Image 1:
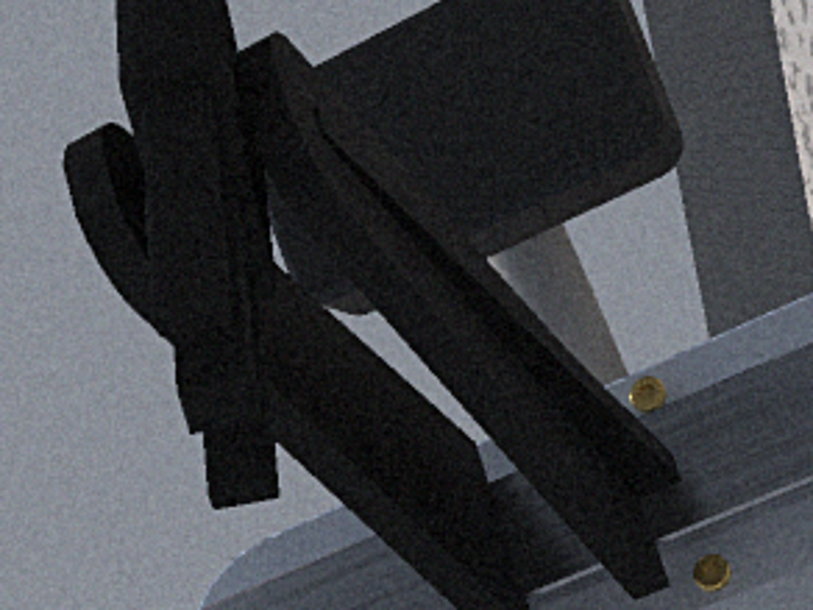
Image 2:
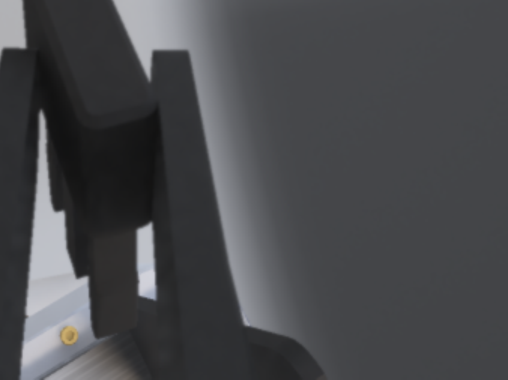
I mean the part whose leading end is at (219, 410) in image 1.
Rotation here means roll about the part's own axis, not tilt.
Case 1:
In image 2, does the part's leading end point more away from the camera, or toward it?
Away
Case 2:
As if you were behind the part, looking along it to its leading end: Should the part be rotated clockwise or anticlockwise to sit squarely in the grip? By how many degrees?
18° clockwise
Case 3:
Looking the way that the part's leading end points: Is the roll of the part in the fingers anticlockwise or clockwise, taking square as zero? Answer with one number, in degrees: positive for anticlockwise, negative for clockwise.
18
